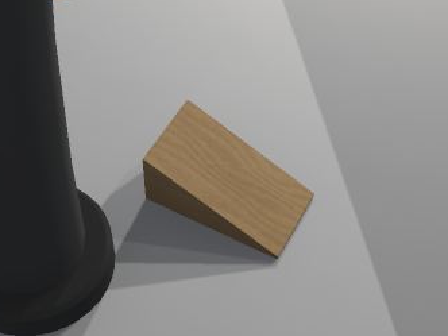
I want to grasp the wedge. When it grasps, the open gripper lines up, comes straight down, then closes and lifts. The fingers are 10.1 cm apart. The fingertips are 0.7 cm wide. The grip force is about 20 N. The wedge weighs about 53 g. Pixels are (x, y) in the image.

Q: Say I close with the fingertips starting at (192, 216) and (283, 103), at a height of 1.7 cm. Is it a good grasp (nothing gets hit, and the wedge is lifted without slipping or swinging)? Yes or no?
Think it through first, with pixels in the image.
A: Way in: clear.
The fingers overlap it by 0.8 cm from their tips.
Width at the pads: 5.0 cm
Once gripped, the pads press on it about 5° from head-on.
Weight: about 53 g
Center of mass: (212, 176), 0.7 cm horizontally from the middle of where it's gripped
The pads can hold that.
Answer: Yes
